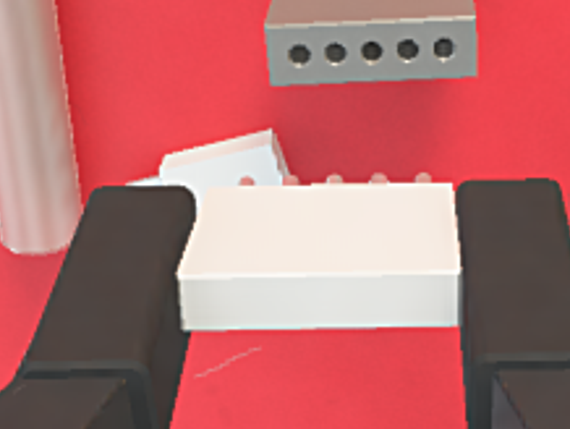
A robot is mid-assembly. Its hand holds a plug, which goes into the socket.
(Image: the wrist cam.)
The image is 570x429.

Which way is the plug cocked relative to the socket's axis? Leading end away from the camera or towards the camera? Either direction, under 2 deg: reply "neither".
away
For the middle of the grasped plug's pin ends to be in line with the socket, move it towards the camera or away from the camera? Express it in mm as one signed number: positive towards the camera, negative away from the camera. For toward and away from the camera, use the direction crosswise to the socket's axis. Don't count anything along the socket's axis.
2.9
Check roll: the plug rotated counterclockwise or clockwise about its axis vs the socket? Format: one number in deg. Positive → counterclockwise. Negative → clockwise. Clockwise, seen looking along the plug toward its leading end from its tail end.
-2
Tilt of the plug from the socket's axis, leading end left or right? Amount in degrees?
0 deg
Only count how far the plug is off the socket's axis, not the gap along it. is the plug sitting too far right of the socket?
no
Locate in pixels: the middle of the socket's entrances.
(371, 52)
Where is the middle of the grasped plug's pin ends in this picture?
(334, 182)
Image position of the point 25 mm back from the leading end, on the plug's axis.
(321, 290)
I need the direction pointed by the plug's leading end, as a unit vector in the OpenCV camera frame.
[-0.01, -0.38, 0.92]
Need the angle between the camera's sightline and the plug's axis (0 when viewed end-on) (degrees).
25 deg
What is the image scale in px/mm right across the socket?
7.1
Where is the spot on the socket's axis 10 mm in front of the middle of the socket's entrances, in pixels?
(370, 80)
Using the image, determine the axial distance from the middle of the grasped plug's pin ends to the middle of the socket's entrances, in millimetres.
34.3 mm
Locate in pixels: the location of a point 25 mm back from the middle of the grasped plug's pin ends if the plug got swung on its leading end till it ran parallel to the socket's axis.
(321, 304)
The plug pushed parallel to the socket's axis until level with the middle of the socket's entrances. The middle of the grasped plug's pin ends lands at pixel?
(347, 69)
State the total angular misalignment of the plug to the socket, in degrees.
3 deg
